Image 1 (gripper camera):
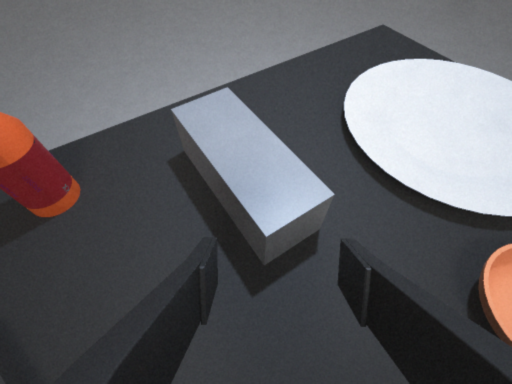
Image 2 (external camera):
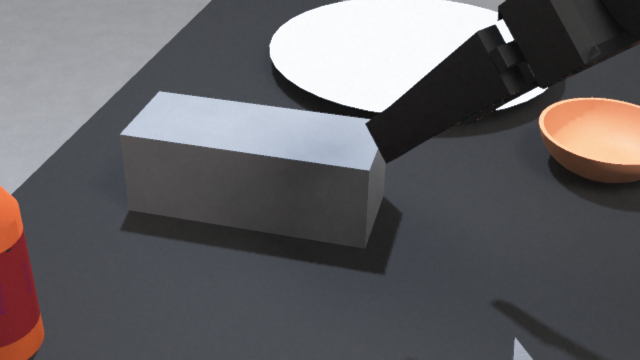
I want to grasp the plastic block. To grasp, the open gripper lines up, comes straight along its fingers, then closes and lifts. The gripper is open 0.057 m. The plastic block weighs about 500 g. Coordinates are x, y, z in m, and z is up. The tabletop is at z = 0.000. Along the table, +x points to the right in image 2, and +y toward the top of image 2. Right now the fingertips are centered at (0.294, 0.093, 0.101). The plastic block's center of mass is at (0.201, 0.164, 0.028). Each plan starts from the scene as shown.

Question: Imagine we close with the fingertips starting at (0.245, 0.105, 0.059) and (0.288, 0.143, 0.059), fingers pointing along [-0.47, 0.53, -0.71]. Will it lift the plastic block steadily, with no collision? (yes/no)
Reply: no

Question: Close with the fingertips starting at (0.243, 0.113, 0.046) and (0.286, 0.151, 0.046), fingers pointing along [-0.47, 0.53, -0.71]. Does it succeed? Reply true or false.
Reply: false

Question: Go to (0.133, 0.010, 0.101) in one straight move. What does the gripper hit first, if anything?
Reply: Nothing

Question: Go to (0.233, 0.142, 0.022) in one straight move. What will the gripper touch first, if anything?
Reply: The plastic block
